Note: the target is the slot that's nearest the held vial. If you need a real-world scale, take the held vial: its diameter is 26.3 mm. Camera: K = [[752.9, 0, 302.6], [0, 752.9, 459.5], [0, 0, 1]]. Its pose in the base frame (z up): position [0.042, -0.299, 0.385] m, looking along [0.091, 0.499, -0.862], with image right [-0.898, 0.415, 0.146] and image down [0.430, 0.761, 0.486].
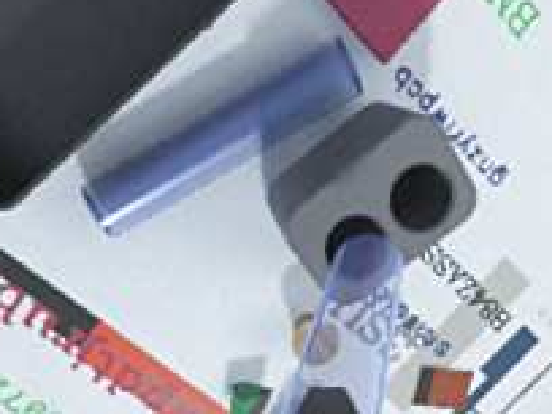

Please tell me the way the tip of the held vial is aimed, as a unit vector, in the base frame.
[-0.34, 0.00, -0.94]
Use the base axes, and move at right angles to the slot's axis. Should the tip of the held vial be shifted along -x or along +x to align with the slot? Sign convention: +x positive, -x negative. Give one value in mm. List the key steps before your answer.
Move right ≈ 3.9 mm, along [-0.91, 0.42, 0.00]
Move toward the bottom of the picture ≈ 2.5 mm, along [0.42, 0.91, 0.00]
x: 3.9 × -0.91 + 2.5 × 0.42 = -2.5 mm
Final answer: -2.5
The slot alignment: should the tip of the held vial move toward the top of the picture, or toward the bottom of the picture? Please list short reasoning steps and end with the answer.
Tip at (368, 267), slot at (356, 248)
Gap along the axis ≈ 39.0 mm
Pushed straight in, it lands at (347, 242)
Its miss has a component of 6.1 px toward the top of the picture
Scale that way ≈ 2.41 px/mm
Offset = 6.1 / 2.41 = 2.5 mm
Final answer: Down
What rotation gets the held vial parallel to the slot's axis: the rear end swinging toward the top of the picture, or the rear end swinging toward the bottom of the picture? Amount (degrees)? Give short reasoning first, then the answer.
Tip at (368, 267)
50 mm back along its center line: (352, 330)
If it were straight, that would be at (403, 309)
The difference has a component of 21.7 px toward the bottom of the picture
At about 3.02 px/mm, that's 21.7 / 3.02 = 7.2 mm
Its rear end leans asin(7.2 / 50) = 8° that way, so its tip points toward the top of the picture
Final answer: 8° up
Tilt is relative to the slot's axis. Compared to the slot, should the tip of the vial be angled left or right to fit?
Left.
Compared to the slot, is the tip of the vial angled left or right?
Right.
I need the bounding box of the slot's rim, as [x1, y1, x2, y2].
[325, 215, 387, 280]
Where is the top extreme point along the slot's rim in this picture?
(357, 215)
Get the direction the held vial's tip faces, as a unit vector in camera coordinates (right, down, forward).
[0.17, -0.60, 0.78]
